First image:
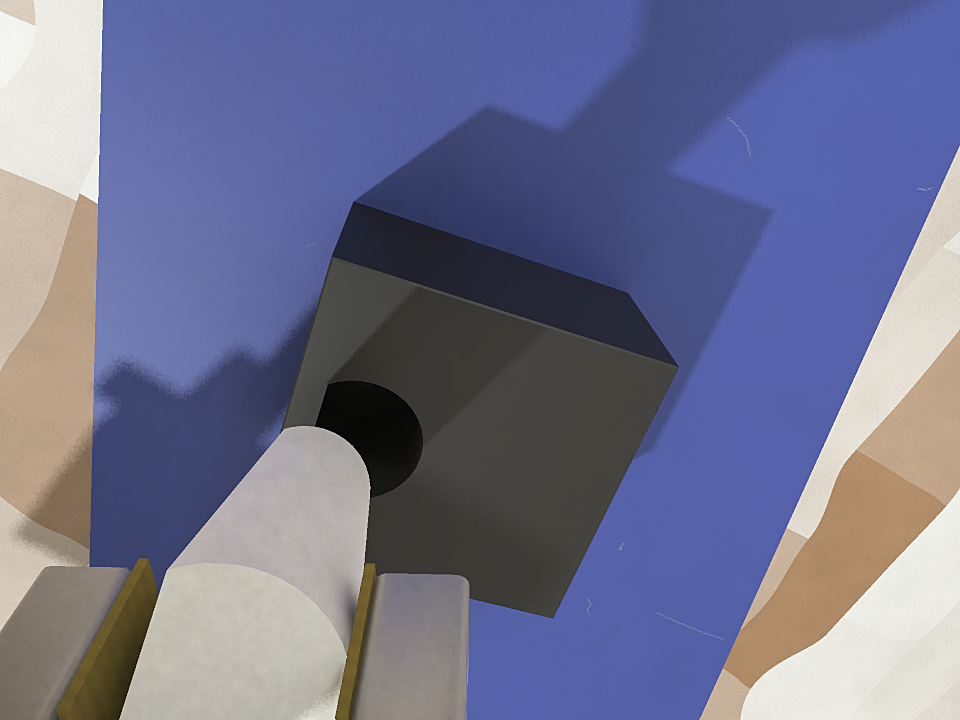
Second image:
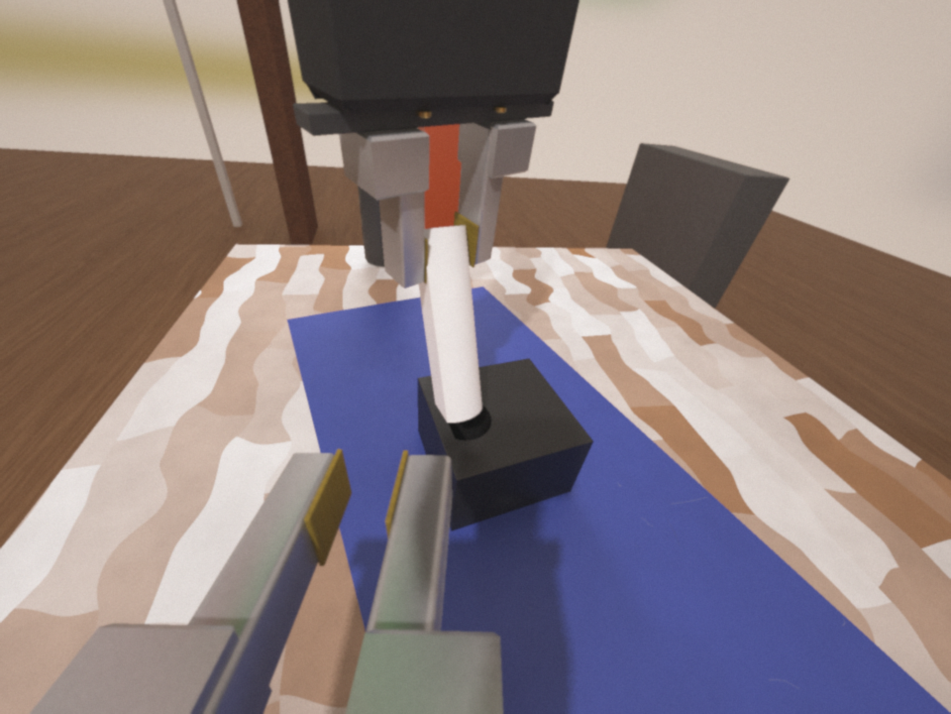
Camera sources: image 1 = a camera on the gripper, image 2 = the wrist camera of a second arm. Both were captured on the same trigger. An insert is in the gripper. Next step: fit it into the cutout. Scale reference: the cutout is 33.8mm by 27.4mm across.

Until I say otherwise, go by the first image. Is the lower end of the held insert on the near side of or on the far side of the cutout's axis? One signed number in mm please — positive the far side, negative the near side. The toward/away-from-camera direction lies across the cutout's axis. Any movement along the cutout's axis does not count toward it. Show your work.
The first image: tip at [304, 490], cutout at [354, 441]
The second image: tip at [455, 408], cutout at [464, 418]
Let g be the gap along the axis, d the offset away from the first image's camera, and s the offset to the right in the first image
s ≈ -9.1 mm
In the first image it looks 12.7 mm out along the axis: 0.51 g + 0.86 d + 0.04 s = 12.7
In the second image it looks 4.9 mm out along the axis: 0.67 g - 0.64 d + 0.36 s = 4.9
Solving: g = 17.1 mm, d = 5.1 mm
=> 5.1
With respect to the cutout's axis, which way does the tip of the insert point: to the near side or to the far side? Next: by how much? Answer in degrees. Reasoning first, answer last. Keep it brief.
If it were straight, the insert would be seen about 35° from end-on
It's seen about 14° from end-on
Its tail end leans 35 - 14 = 21° to the near side, so its tip points to the far side
=> 21° to the far side
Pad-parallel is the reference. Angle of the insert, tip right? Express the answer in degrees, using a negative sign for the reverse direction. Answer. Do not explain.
-7
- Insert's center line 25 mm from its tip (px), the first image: [291, 520]
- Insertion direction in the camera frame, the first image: [-0.06, -0.41, 0.91]
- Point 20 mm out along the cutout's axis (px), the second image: [466, 394]
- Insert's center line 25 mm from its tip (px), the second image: [450, 367]
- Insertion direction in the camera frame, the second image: [-0.09, 0.78, 0.61]
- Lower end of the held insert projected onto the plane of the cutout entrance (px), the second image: [453, 428]
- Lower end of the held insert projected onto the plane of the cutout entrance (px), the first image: [314, 452]
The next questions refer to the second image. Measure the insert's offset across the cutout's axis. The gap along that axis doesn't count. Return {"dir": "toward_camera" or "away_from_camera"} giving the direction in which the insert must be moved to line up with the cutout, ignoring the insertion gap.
{"dir": "away_from_camera"}
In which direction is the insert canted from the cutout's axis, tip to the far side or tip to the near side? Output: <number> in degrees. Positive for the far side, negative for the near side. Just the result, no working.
-18
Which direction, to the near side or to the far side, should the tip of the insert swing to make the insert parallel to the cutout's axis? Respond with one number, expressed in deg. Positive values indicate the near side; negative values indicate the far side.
-18
